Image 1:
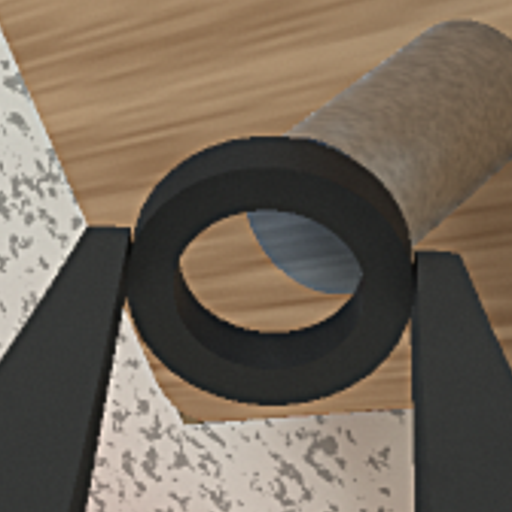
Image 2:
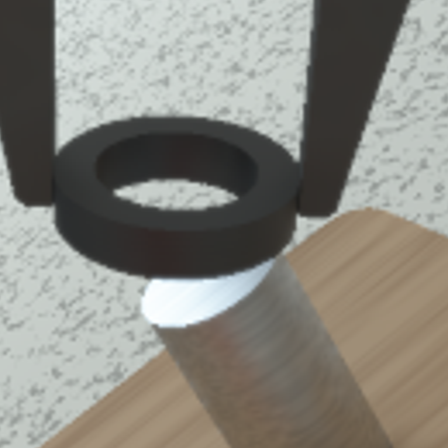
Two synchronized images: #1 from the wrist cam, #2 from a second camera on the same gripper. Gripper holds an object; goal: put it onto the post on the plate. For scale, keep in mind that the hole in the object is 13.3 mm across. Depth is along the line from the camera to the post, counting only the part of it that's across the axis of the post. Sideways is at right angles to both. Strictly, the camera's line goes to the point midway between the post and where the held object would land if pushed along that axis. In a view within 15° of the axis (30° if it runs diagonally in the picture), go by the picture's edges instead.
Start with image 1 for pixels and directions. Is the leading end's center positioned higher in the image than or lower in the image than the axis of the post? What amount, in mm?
0.1 mm lower
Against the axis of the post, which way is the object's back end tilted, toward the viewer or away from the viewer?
toward
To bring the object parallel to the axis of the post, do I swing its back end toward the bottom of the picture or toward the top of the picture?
up
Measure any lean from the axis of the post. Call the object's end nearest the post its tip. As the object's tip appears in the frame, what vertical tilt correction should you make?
Tip tilted down
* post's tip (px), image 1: [316, 217]
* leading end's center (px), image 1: [271, 256]
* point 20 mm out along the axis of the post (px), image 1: [159, 345]
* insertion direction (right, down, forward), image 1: [0.57, -0.49, 0.66]
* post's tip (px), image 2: [208, 275]
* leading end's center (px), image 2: [174, 218]
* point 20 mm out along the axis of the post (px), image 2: [91, 81]
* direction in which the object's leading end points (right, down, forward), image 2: [-0.02, 0.84, 0.55]
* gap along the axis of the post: 6.3 mm
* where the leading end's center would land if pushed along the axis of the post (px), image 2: [209, 276]
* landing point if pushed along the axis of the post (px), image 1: [317, 219]
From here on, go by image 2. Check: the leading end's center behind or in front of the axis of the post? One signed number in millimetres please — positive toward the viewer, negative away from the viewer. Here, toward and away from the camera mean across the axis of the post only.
0.2
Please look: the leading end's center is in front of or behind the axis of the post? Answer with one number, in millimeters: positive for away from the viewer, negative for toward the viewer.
-0.2
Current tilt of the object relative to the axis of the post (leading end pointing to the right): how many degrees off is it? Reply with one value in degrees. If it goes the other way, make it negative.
-29
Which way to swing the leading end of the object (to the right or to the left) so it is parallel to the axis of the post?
right
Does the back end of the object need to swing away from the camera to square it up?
Yes
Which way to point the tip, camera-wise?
Toward the camera.
